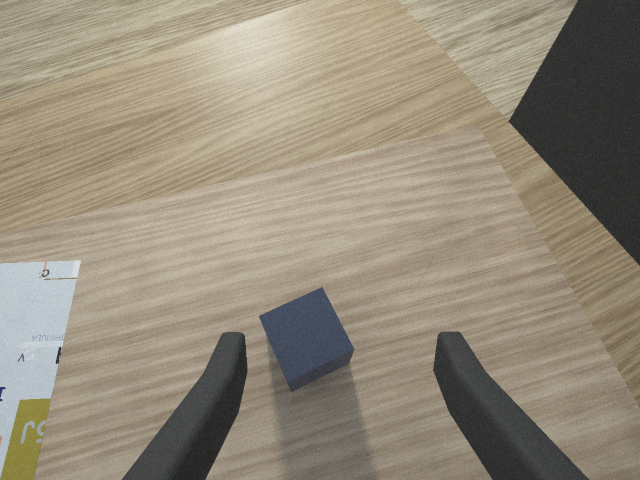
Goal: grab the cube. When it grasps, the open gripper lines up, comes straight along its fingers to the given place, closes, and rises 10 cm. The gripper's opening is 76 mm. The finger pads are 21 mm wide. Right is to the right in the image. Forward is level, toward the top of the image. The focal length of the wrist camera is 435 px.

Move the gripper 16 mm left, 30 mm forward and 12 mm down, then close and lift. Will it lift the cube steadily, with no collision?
No.

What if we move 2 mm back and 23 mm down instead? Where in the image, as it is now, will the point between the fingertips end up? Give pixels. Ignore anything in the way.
[338, 368]

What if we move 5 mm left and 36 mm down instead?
[327, 369]

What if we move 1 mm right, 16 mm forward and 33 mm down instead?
[338, 334]
